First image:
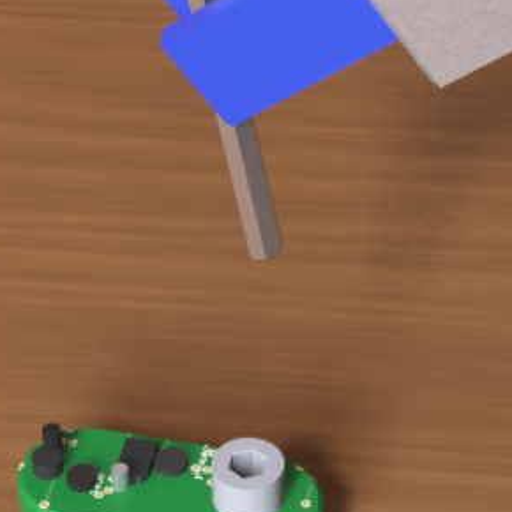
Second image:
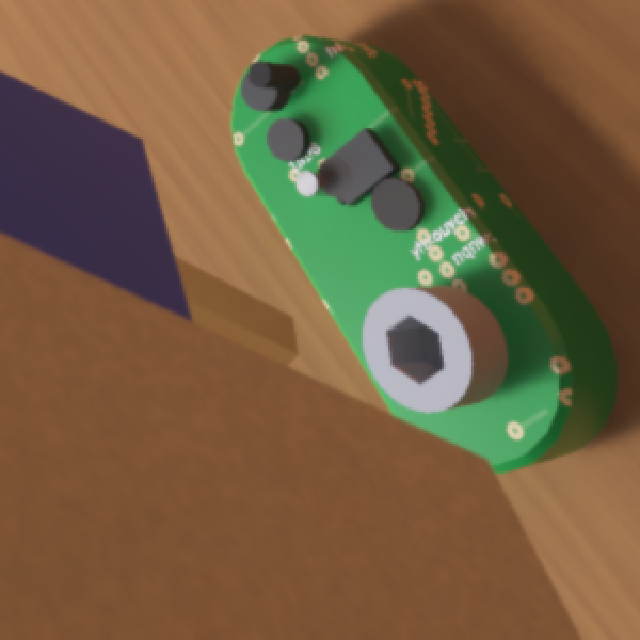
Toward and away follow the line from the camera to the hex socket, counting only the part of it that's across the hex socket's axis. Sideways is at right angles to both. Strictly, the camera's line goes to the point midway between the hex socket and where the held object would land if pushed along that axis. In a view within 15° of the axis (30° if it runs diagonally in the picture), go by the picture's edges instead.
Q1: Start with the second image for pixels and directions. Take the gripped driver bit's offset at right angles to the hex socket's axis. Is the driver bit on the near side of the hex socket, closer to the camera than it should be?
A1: Yes

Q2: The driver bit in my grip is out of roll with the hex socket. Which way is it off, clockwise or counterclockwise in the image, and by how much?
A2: Counterclockwise, by 12°.

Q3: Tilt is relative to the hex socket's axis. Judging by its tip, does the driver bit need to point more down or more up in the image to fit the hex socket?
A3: up

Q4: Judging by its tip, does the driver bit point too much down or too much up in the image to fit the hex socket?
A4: down

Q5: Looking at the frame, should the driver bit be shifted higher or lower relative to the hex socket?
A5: Lower

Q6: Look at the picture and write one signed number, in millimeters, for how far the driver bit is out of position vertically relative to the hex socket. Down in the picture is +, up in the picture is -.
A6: -2 mm
